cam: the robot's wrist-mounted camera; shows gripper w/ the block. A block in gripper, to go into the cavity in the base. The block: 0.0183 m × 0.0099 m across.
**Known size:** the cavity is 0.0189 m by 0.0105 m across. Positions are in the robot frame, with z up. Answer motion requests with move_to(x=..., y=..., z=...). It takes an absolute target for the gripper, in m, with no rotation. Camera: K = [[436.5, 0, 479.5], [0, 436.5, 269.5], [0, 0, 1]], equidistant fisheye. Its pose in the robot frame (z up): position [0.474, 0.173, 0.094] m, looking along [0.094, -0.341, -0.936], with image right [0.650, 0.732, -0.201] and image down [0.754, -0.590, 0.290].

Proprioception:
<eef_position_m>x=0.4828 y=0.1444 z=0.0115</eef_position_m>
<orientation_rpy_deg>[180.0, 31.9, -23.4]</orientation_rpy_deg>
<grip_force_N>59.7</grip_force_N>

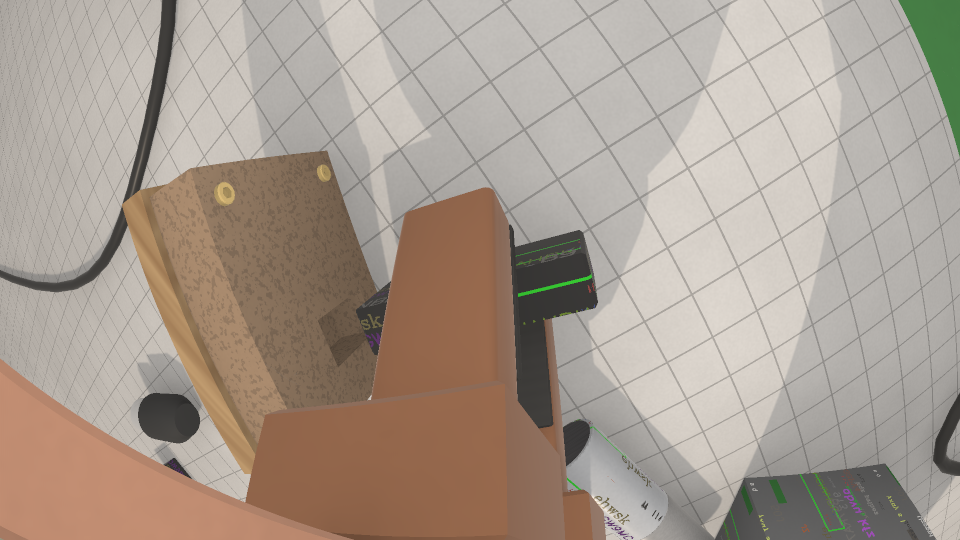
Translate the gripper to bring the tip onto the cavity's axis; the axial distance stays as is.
move_to(x=0.4827, y=0.1444, z=0.0136)
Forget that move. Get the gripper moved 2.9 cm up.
move_to(x=0.4828, y=0.1444, z=0.0405)
